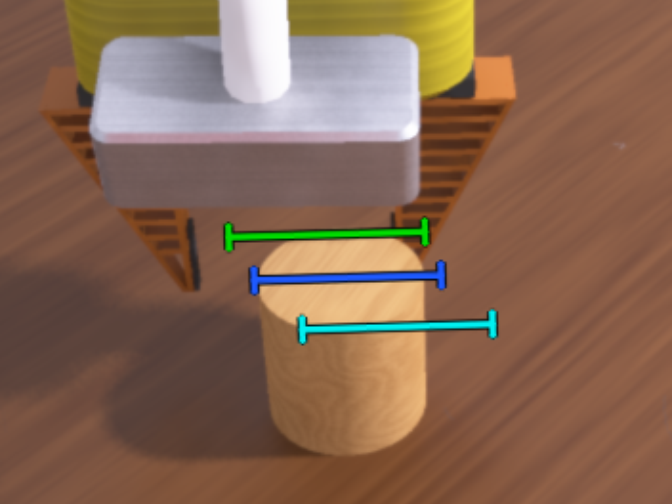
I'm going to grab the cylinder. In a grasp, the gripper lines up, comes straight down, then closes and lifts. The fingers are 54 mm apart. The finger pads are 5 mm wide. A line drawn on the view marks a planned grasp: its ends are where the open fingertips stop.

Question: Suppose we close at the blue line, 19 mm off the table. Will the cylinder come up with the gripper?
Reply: No
